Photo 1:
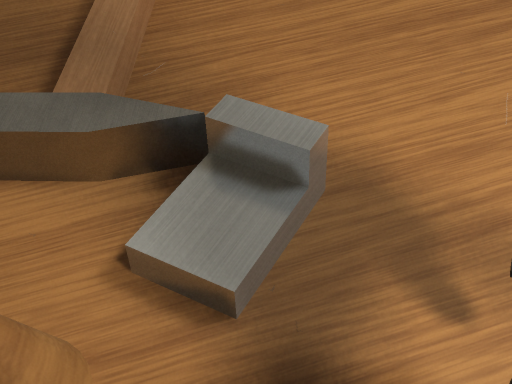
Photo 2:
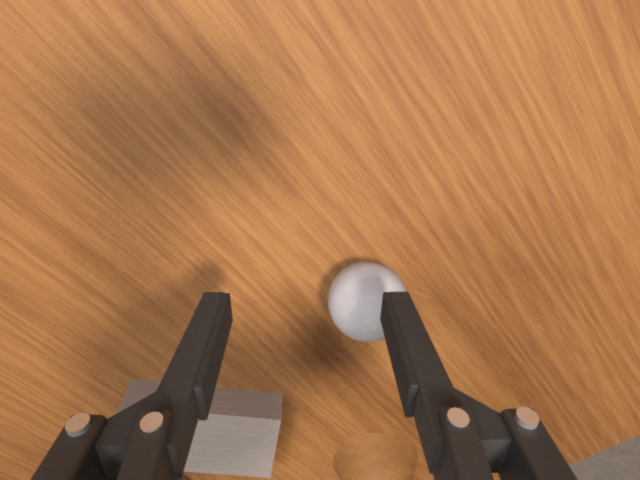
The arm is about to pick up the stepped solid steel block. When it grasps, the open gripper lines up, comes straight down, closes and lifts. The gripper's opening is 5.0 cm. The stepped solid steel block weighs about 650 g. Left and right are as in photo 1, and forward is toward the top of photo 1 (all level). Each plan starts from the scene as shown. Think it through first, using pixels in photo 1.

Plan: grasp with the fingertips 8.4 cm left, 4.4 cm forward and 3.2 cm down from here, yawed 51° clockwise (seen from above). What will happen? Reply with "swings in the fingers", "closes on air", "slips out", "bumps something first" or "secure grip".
Open fingertips: (167, 317) and (297, 278)
Their height above the table: 1.3 cm
Way in: clear.
The fingers overlap it by 0.3 cm from their tips.
They meet a corner or a slope.
That's too steep for friction to hold.
Answer: slips out

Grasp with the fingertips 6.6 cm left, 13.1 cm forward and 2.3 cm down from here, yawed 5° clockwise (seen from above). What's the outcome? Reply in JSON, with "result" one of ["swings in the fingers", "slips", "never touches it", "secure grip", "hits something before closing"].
Open fingertips: (252, 163) and (298, 99)
Their height above the table: 2.2 cm
Way in: clear.
The fingers overlap it by 1.5 cm from their tips.
Width at the pads: 1.7 cm
Once gripped, the pads press on it head-on.
Weight: about 650 g
Center of mass: (240, 198), 2.4 cm horizontally from the middle of where it's gripped
The pads can hold that.
Answer: {"result": "secure grip"}

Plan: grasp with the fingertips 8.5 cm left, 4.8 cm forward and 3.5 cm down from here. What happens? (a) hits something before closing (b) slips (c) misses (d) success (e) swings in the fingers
Open fingertips: (206, 349) and (255, 246)
Their height above the table: 1.0 cm
Way in: a finger hits the stepped solid steel block at (242, 232).
Answer: a

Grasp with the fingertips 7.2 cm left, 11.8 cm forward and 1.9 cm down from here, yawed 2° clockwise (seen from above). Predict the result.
Open fingertips: (239, 177) and (283, 107)
Their height above the table: 2.6 cm
Way in: clear.
The fingers overlap it by 1.1 cm from their tips.
Width at the pads: 1.8 cm
Once gripped, the pads press on it about 5° from head-on.
Weight: about 650 g
Center of mass: (240, 198), 2.4 cm horizontally from the middle of where it's gripped
The pads can hold that.
Answer: It's held firmly, and lifts cleanly.

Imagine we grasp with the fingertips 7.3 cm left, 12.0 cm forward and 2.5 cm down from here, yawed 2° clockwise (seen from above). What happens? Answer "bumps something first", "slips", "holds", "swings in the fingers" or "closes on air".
Open fingertips: (238, 185) and (281, 115)
Their height above the table: 2.0 cm
Way in: clear.
The fingers overlap it by 1.7 cm from their tips.
Width at the pads: 1.8 cm
Once gripped, the pads press on it about 5° from head-on.
Weight: about 650 g
Center of mass: (240, 198), 2.4 cm horizontally from the middle of where it's gripped
The pads can hold that.
Answer: holds

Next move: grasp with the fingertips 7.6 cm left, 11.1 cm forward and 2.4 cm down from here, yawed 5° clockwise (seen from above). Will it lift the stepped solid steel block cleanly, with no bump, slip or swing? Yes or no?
Open fingertips: (229, 197) and (279, 126)
Their height above the table: 2.1 cm
Way in: clear.
The fingers overlap it by 1.6 cm from their tips.
Width at the pads: 1.7 cm
Once gripped, the pads press on it head-on.
Weight: about 650 g
Center of mass: (240, 198), 2.4 cm horizontally from the middle of where it's gripped
The pads can hold that.
Answer: Yes
